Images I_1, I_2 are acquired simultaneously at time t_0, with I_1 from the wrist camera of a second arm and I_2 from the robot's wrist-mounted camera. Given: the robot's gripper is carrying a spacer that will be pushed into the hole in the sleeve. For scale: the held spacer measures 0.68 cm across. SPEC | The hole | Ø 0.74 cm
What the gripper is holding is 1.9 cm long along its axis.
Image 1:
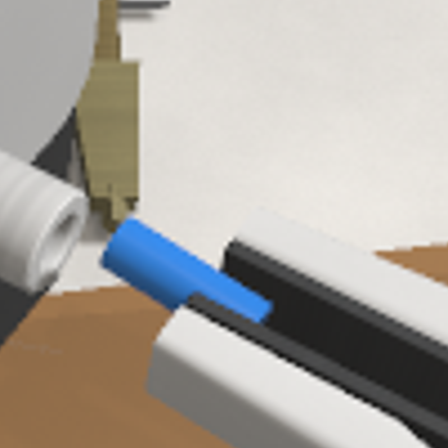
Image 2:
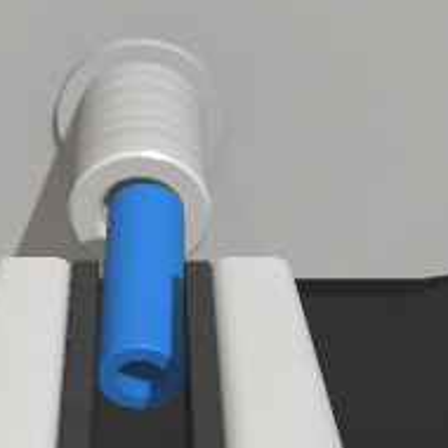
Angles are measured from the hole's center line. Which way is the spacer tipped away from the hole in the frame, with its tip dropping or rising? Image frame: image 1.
rising

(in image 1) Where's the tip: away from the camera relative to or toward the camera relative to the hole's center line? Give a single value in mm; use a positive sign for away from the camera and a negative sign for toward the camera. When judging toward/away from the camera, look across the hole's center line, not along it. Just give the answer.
-4

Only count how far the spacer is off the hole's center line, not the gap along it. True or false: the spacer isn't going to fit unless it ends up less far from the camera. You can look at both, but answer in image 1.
False

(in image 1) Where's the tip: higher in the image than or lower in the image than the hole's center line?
higher

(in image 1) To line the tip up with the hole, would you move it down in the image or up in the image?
down

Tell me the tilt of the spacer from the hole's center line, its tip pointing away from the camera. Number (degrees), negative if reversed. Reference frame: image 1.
-4
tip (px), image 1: x=116, y=241
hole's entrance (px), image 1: x=59, y=244
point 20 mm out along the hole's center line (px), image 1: x=206, y=321
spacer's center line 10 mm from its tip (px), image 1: x=189, y=287
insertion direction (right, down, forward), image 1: [-0.82, -0.47, 0.34]
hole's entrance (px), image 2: x=139, y=215
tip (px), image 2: x=146, y=213
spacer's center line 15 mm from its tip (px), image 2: x=141, y=340
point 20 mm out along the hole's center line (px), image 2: x=139, y=357
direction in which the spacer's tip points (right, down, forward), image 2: [0.03, -0.48, 0.88]
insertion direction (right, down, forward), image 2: [0.00, -0.38, 0.93]
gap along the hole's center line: 7 mm
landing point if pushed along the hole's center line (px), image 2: x=145, y=170
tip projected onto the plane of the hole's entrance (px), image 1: x=64, y=214

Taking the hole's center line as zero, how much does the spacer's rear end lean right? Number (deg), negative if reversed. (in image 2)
-2

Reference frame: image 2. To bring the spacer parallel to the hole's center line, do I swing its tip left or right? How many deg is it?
left, 2°
